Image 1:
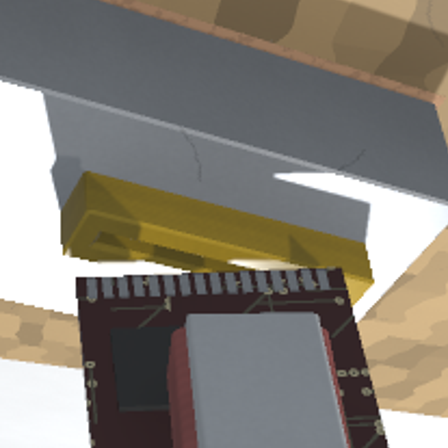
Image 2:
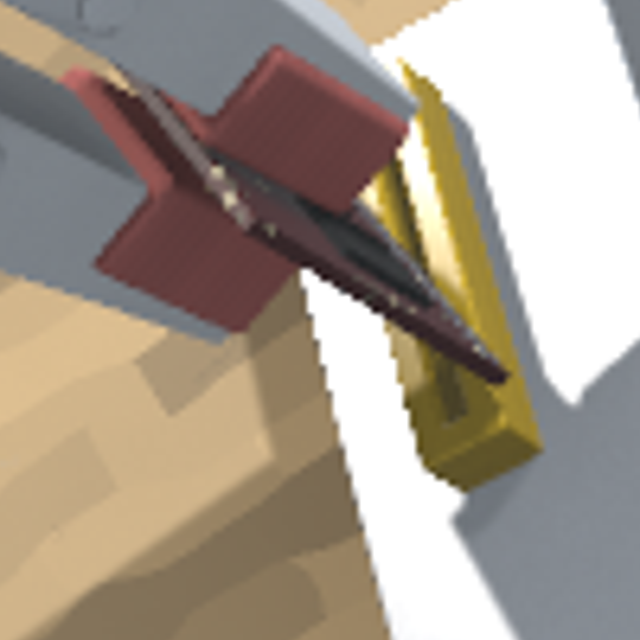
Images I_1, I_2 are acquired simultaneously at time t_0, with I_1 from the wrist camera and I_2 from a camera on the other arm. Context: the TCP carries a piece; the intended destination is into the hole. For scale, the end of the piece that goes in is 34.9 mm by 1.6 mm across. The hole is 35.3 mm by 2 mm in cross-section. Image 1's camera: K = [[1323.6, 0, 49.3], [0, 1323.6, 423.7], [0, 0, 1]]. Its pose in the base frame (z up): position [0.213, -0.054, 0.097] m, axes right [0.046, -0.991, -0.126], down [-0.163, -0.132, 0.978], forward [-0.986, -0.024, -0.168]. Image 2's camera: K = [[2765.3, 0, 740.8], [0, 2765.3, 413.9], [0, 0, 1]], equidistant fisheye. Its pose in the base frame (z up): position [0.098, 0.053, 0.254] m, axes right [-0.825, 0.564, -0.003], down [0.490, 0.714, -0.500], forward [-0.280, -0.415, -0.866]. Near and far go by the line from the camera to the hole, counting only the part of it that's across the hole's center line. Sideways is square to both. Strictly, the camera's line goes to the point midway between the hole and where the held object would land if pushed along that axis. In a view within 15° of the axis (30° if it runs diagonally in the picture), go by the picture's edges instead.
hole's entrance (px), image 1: (222, 270)
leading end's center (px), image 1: (208, 275)
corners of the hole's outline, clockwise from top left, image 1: (102, 235), (340, 293), (332, 302), (96, 245)
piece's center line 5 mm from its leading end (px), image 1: (213, 304)
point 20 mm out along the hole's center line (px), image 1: (240, 394)
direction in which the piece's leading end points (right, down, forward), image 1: [-0.06, -0.80, 0.60]
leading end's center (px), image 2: (407, 266)
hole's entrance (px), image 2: (409, 253)
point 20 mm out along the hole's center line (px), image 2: (287, 162)
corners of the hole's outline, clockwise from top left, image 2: (361, 109), (378, 99), (462, 410), (443, 420)
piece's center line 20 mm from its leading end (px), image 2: (275, 181)
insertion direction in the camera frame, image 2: [0.43, 0.34, 0.84]
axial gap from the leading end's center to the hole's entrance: 1 mm
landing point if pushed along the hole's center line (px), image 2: (415, 272)
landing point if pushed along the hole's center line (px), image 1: (207, 267)

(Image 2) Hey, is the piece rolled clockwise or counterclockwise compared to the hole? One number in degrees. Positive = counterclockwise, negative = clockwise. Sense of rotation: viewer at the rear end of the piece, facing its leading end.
+21

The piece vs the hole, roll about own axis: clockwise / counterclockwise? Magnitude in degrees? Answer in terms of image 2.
21° counterclockwise

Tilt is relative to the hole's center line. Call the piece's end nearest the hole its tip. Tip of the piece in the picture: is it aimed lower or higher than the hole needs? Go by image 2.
higher

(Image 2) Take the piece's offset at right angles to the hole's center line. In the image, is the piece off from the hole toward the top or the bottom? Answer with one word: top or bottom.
bottom

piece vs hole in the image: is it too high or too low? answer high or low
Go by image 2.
low

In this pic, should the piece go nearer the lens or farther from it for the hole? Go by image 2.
Farther

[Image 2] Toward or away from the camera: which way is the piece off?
Toward the camera

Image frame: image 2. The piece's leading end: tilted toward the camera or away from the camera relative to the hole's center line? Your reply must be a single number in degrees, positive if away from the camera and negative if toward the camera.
-1

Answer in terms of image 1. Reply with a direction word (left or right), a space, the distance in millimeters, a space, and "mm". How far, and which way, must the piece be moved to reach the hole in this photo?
right 2 mm

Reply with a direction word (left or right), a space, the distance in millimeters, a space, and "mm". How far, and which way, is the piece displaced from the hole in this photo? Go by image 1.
left 2 mm
